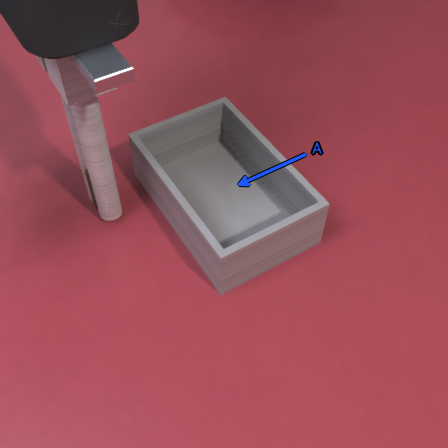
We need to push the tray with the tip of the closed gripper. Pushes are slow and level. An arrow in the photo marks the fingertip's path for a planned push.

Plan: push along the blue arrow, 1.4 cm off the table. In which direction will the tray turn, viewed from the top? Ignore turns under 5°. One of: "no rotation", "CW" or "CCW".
no rotation
